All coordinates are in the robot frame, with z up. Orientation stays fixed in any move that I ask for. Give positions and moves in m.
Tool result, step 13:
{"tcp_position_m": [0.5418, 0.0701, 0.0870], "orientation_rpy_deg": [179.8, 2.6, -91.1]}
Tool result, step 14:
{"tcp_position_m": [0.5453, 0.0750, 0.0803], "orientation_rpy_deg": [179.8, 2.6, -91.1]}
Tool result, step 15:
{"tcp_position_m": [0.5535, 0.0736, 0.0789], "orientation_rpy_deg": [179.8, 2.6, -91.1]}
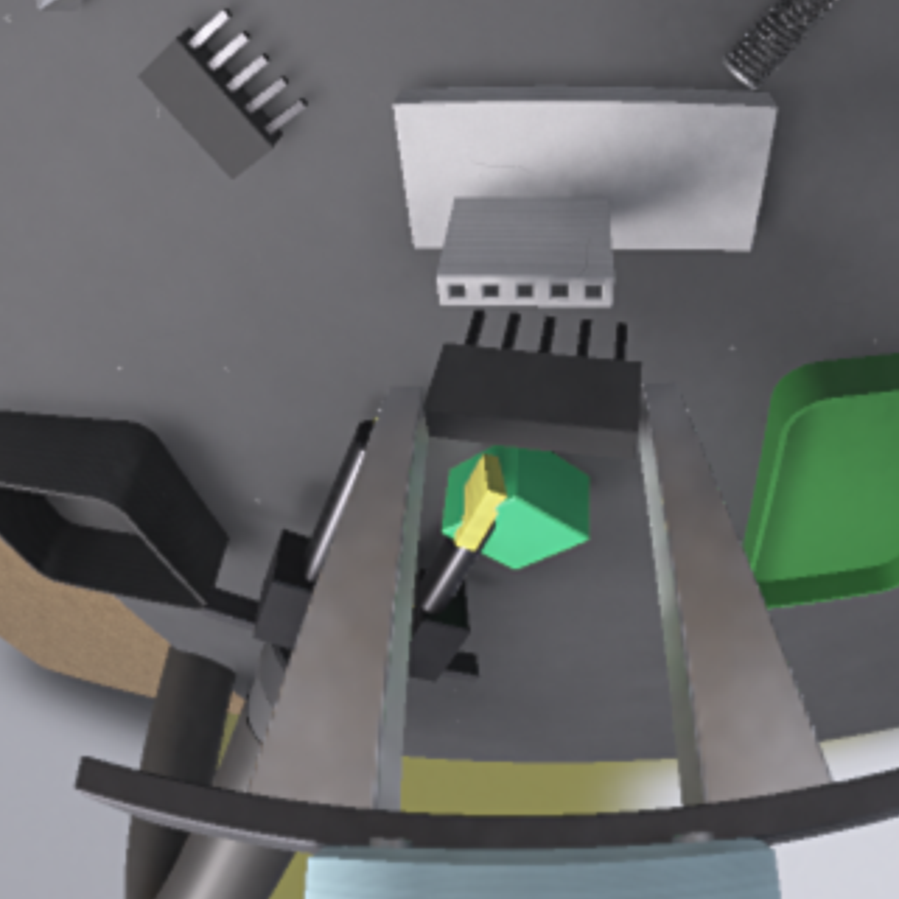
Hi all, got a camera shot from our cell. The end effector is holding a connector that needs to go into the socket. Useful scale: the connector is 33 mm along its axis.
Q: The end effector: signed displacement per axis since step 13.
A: [0.0117, 0.0035, -0.0081]
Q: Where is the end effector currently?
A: [0.5535, 0.0736, 0.0789]
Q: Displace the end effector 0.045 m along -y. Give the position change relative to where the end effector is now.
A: [0.0000, -0.0450, 0.0000]
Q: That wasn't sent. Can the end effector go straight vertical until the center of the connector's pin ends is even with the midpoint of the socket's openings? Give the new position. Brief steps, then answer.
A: Now at [0.5535, 0.0736, 0.0789]
Move by [0.0000, 0.0000, -0.0095]
x: 0.5535 + 0.0000 = 0.5535
y: 0.0736 + 0.0000 = 0.0736
z: 0.0789 - 0.0095 = 0.0694
Final answer: [0.5535, 0.0736, 0.0694]
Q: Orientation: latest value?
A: [179.8, 2.6, -91.1]
